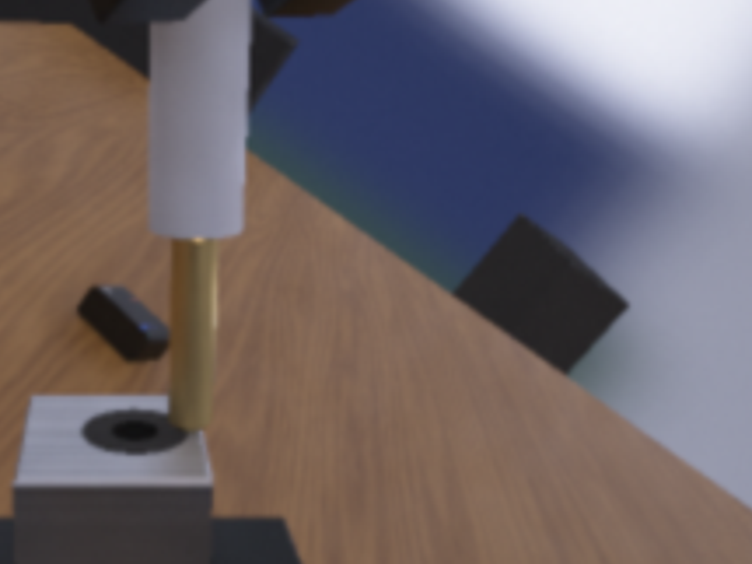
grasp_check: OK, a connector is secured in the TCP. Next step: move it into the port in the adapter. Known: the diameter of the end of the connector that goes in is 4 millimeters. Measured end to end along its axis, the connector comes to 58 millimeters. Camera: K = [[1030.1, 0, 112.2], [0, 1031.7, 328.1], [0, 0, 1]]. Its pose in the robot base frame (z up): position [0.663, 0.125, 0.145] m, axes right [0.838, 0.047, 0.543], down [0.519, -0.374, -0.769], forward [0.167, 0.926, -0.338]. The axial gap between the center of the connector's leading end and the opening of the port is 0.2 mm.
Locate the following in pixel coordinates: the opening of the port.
(134, 431)
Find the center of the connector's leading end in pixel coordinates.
(190, 426)
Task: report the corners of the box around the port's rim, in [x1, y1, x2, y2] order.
[110, 421, 158, 441]
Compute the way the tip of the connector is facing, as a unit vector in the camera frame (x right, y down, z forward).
[0.00, 0.95, 0.31]
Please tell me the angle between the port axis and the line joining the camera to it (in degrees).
65 deg
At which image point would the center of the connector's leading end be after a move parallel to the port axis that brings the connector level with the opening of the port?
(190, 427)
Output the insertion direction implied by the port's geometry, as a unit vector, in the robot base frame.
[0.54, -0.05, -0.84]
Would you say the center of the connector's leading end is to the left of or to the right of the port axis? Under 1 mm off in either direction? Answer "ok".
Right
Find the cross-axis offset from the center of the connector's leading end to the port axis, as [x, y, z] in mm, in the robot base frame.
[-4.2, -0.9, -2.7]
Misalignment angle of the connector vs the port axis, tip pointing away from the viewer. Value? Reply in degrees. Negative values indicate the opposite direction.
-1
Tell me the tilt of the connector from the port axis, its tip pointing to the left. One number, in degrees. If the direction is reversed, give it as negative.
0
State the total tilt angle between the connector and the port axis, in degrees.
1 deg
